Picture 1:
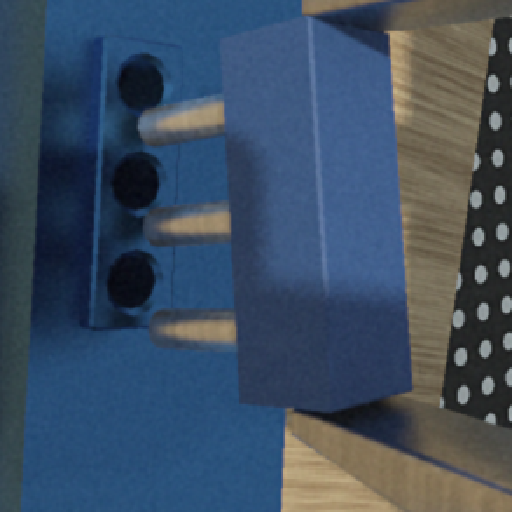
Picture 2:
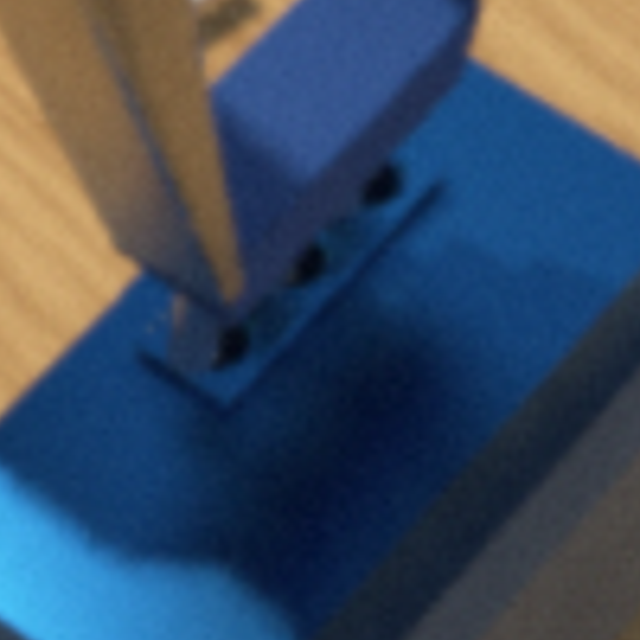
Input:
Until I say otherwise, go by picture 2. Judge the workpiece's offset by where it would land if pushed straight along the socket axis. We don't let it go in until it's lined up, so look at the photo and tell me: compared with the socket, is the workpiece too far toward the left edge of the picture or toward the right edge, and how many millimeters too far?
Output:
Toward the left edge, 2.8 mm
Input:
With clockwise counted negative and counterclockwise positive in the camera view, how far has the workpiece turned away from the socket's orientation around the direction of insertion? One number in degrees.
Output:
+3°
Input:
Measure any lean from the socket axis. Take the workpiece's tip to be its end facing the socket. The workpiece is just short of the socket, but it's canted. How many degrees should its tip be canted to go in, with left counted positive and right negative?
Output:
-10°
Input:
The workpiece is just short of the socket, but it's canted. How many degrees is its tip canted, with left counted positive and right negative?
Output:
+10°
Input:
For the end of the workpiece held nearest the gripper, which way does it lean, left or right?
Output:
right
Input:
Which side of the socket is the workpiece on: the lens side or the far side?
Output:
the lens side
